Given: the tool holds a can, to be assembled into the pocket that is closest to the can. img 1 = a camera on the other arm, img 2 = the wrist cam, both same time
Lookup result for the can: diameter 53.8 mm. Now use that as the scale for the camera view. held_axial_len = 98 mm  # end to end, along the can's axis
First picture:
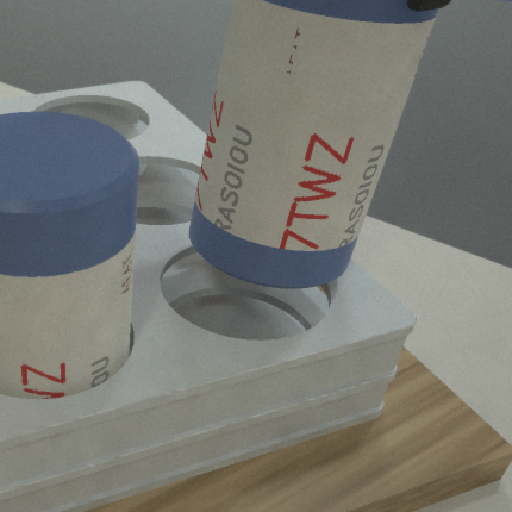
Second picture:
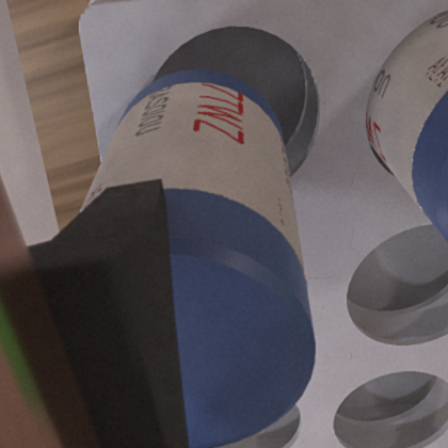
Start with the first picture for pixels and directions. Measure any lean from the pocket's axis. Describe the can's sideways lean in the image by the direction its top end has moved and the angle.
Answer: Right, 4°
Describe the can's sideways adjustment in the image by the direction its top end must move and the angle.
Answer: Left, 4°
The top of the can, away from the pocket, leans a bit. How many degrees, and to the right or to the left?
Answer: 4° to the right
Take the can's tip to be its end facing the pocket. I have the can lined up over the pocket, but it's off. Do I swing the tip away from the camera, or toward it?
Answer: Away from the camera.
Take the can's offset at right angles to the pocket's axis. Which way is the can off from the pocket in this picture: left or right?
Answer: right
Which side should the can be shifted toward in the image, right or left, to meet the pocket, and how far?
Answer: Left, 4.9 mm
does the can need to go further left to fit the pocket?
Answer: yes
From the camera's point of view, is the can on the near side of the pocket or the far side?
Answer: The far side.
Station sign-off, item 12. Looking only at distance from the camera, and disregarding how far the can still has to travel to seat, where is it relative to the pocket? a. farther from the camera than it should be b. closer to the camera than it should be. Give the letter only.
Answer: a
